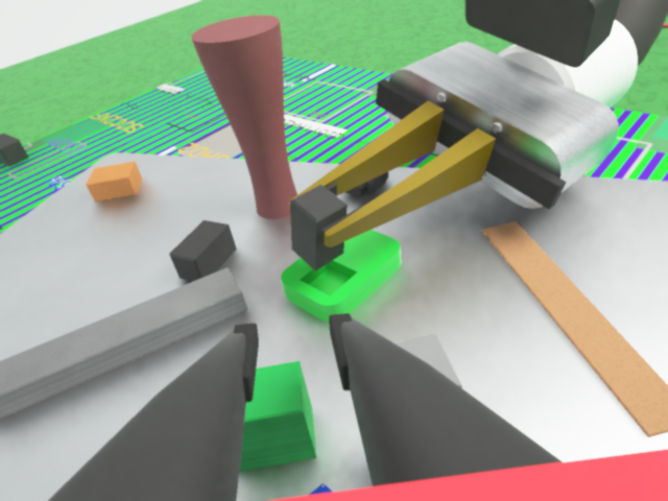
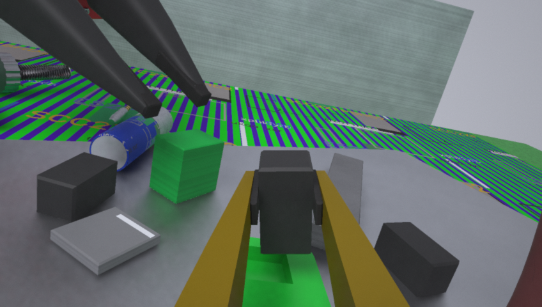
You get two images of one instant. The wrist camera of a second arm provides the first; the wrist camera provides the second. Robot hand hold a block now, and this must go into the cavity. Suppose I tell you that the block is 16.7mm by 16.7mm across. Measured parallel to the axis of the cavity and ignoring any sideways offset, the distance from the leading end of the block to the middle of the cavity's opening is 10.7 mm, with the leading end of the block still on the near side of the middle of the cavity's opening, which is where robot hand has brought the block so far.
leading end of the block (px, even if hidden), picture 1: (317, 252)
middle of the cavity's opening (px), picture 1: (328, 275)
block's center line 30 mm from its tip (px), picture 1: (318, 203)
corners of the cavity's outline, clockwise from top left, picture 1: (299, 279), (327, 257), (357, 272), (329, 296)
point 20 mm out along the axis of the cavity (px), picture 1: (322, 241)
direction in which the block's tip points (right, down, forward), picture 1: [-0.03, 0.67, 0.74]
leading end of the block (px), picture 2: (285, 241)
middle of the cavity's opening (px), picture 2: (263, 263)
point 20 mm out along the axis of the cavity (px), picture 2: (275, 215)
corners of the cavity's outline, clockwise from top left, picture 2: (236, 244), (285, 250), (293, 284), (237, 278)
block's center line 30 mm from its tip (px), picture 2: (285, 162)
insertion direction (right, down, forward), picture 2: [-0.22, 0.92, 0.33]
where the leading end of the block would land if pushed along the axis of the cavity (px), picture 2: (278, 266)
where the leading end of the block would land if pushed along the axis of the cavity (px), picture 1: (321, 270)
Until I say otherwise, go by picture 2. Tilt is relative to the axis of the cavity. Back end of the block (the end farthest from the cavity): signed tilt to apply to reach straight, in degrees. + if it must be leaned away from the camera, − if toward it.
3°
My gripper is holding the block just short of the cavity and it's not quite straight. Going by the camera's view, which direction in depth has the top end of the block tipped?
Toward the camera
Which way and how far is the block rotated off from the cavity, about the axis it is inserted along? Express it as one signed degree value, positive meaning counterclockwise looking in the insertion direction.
-7°
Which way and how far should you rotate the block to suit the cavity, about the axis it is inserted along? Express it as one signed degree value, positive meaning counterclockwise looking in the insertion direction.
+7°
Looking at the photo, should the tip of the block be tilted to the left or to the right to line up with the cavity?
To the left.
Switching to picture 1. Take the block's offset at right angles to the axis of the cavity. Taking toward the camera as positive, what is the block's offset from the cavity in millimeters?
-4.7 mm
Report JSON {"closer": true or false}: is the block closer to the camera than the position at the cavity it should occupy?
{"closer": false}
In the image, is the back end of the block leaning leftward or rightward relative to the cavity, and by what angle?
Rightward, 8°
